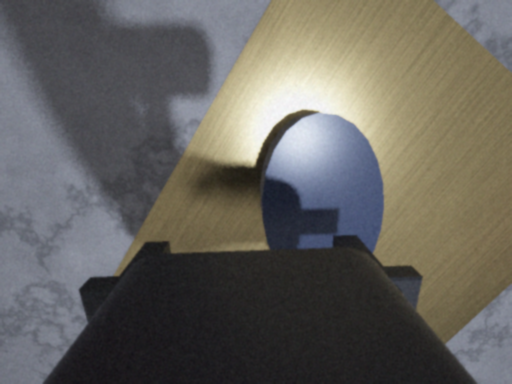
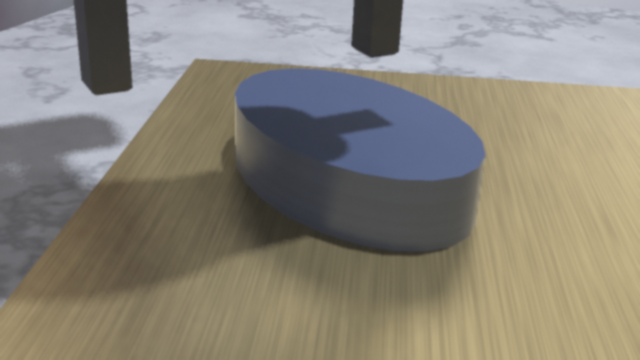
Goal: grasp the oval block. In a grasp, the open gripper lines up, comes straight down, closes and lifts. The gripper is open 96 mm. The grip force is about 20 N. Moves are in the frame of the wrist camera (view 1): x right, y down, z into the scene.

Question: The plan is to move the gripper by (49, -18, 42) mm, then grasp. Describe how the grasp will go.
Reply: It's held firmly, and lifts cleanly.

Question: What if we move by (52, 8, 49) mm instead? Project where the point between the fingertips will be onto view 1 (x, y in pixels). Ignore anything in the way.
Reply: (319, 244)

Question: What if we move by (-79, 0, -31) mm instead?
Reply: (85, 262)

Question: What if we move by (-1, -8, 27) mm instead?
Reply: (251, 228)

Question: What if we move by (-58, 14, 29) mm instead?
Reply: (170, 258)
